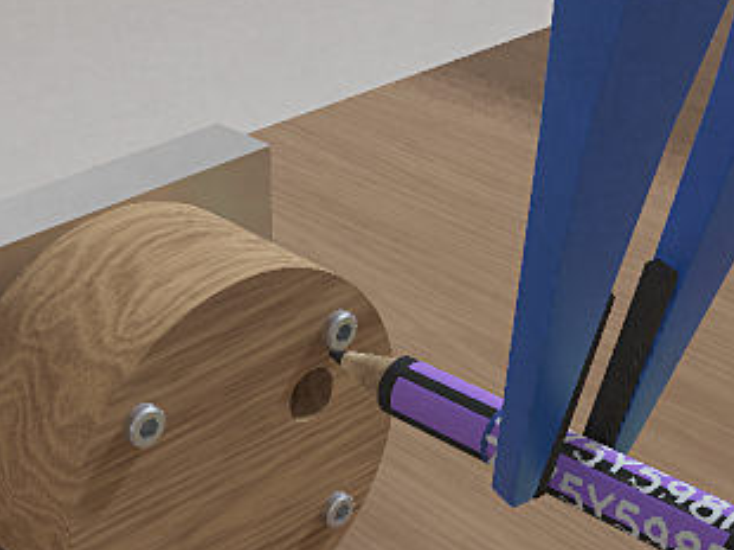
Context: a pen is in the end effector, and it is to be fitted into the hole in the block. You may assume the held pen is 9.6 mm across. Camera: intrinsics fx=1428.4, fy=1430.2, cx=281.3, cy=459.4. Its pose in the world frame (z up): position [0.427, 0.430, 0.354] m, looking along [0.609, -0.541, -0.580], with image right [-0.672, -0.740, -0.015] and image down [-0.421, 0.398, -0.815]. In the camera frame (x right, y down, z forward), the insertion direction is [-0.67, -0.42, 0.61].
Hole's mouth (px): [311, 395]
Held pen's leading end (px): [330, 352]
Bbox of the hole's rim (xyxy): [289, 367, 332, 422]
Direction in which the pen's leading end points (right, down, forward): [-0.68, -0.38, 0.62]
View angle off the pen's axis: 51 deg
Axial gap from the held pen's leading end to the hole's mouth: 5.9 mm
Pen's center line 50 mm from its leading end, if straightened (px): [575, 484]
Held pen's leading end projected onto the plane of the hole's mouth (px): [306, 338]
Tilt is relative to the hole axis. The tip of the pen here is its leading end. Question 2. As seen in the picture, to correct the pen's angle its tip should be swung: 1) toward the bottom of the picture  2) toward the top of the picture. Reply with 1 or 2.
2
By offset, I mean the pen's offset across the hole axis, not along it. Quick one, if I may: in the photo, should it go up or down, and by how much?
Down, 7.8 mm
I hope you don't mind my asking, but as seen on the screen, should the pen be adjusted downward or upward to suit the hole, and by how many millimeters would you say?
Downward, 7.8 mm
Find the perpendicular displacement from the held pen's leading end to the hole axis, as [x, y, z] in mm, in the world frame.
[0.0, -1.2, -11.6]
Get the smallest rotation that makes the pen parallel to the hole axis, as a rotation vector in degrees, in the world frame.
[0, -2, -1]
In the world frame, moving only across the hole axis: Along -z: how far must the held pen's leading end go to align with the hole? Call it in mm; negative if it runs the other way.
11.6
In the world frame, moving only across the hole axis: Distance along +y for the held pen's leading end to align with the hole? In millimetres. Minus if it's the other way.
-1.2
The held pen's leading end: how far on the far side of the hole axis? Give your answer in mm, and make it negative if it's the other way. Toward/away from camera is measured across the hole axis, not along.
-8.6
